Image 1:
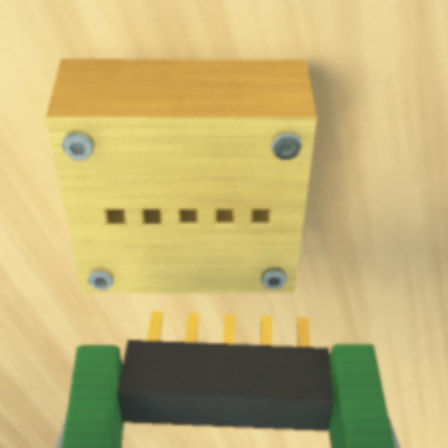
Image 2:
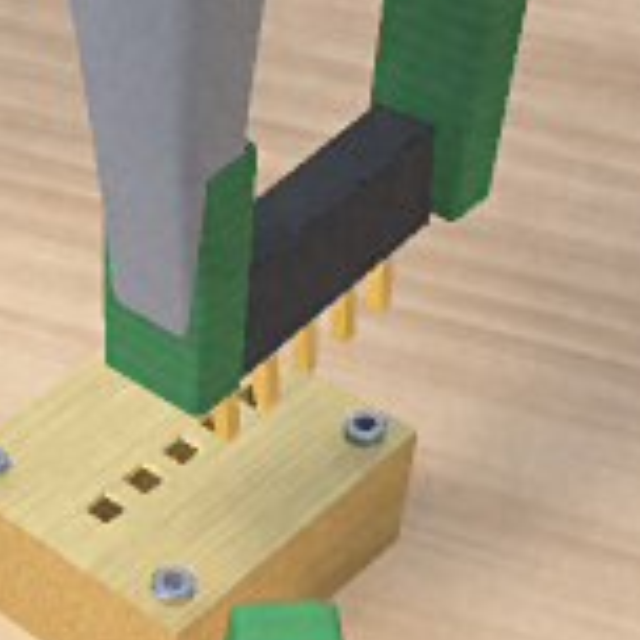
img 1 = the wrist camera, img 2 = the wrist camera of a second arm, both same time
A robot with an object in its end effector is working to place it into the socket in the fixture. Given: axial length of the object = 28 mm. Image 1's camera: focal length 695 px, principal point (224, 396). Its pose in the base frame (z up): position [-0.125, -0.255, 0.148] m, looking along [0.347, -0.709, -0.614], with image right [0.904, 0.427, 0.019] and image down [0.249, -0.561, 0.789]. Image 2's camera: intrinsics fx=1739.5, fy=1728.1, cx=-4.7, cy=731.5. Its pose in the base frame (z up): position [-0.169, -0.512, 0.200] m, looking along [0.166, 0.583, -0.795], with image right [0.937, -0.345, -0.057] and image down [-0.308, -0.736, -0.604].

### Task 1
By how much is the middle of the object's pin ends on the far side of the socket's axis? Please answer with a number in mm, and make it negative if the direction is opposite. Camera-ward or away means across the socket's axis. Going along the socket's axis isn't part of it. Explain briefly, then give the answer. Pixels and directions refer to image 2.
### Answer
Image 2: leading end at (305, 367), socket at (181, 449)
Image 1: leading end at (229, 318), socket at (188, 217)
Let g be the gap along the axis, d the offset away from image 2's camera, and s the offset to the right in image 2
s ≈ 16.2 mm
In image 2 it looks 11.4 mm out along the axis: 0.72 g + 0.69 d - 0.03 s = 11.4
In image 1 it looks 21.1 mm out along the axis: 0.61 g - 0.51 d + 0.61 s = 21.1
Solving: g = 17.5 mm, d = -1.0 mm
Final answer: -1.0

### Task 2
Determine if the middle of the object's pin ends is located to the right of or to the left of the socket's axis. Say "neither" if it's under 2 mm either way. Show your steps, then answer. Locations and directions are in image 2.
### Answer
Leading end at (305, 367), socket at (181, 449)
Gap along the axis ≈ 17.5 mm
Pushed straight in, it lands at (294, 460)
Its miss has a component of 113.6 px right
Scale that way ≈ 7.0 px/mm
Offset = 113.6 / 7.0 = 16.2 mm
Final answer: Right
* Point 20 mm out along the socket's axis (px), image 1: (187, 280)
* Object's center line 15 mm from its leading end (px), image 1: (227, 366)
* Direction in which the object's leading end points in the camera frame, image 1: [0.04, -0.74, 0.67]
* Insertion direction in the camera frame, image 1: [-0.02, -0.79, 0.61]
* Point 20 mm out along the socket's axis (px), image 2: (186, 341)
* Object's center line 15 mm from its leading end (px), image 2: (303, 277)
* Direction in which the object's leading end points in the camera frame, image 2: [0.15, 0.60, 0.78]
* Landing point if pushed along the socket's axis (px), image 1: (228, 264)

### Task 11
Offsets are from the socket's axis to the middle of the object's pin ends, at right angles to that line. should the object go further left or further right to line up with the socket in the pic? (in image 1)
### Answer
further left
